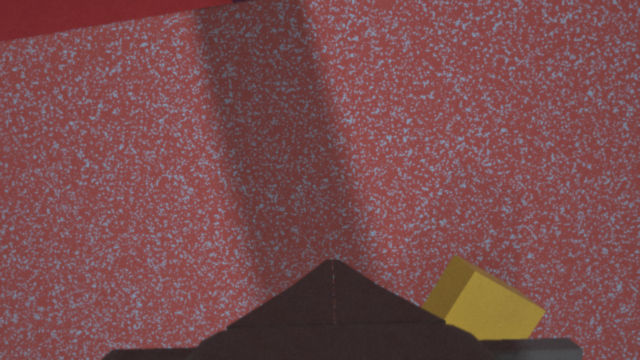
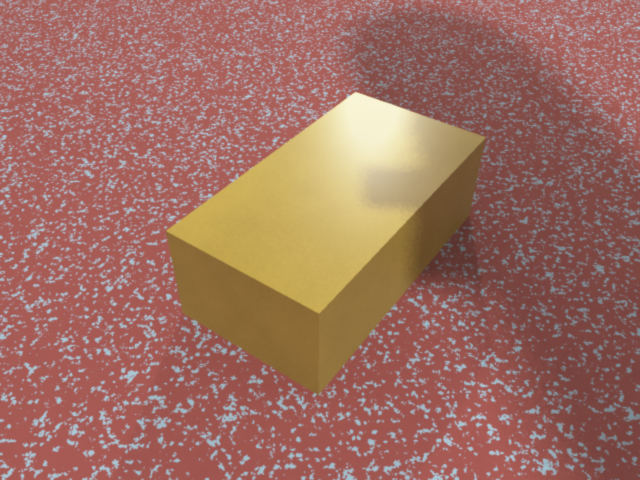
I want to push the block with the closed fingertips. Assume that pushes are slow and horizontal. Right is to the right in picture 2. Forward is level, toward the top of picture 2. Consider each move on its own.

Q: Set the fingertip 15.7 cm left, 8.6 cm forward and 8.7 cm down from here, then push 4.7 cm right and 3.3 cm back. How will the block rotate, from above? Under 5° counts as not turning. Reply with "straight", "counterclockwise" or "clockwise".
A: counterclockwise

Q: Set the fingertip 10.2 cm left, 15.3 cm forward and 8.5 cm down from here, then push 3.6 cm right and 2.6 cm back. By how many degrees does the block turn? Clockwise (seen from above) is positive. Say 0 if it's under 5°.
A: 24

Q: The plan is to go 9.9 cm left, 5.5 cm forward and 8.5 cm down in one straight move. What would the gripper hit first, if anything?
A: The block

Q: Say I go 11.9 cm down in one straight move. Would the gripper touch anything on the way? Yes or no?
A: Yes

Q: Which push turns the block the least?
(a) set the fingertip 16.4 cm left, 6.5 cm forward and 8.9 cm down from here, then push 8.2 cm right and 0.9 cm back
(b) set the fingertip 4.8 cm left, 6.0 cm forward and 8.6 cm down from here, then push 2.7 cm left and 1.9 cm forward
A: (b)

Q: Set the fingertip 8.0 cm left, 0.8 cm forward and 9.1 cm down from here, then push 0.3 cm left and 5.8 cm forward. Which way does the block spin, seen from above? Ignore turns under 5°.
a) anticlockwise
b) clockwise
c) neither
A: b

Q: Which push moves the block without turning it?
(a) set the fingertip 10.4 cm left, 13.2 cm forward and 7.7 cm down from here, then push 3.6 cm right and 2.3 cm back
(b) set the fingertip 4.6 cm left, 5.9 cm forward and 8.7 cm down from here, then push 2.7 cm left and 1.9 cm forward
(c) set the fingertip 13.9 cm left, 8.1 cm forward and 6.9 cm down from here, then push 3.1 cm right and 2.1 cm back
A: (b)

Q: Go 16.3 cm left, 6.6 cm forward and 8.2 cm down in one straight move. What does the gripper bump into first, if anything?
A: The block

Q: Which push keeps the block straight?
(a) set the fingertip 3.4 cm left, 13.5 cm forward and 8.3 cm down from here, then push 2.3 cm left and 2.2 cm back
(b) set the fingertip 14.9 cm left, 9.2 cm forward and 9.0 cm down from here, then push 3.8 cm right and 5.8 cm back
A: (a)

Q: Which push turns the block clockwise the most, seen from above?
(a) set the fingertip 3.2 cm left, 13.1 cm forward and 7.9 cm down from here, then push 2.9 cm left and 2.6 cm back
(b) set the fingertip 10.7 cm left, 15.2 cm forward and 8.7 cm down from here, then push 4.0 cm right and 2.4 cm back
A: (b)

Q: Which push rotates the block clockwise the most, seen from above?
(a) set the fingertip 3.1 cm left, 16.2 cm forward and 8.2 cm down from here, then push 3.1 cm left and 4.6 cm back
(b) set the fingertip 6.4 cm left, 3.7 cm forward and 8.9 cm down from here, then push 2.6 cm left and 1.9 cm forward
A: (b)
